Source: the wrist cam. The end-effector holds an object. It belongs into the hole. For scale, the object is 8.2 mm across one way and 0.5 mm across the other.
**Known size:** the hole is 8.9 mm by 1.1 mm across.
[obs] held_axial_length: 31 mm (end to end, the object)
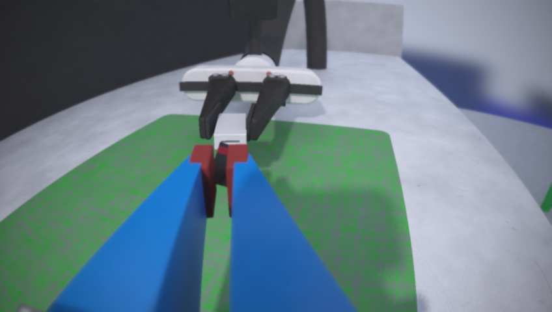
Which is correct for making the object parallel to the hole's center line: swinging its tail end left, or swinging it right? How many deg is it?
Right, 3°

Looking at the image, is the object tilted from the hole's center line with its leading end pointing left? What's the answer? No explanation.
No

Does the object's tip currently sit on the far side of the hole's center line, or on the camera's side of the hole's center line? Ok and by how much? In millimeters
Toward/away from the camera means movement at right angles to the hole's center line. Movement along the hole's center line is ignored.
Camera's side, 5.2 mm

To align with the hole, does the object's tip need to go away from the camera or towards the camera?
Away

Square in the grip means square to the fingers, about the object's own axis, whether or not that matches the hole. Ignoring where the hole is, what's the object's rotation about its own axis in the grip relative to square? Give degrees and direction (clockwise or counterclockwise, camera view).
18° clockwise

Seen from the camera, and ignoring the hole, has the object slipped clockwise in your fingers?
Yes

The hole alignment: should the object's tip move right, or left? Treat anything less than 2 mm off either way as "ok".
ok

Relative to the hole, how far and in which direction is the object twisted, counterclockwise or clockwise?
It's twisted 18° clockwise.

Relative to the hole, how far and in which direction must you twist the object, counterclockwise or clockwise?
Twist it 18° counterclockwise.
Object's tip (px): (229, 145)
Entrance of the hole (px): (230, 142)
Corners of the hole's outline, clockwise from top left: (221, 141), (239, 140), (239, 143), (221, 143)
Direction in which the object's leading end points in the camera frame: [-0.07, -0.45, 0.89]
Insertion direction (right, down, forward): [-0.12, -0.45, 0.88]
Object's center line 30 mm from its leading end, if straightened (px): (225, 183)
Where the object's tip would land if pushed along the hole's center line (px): (230, 132)
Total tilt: 3°
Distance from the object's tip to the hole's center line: 5.3 mm
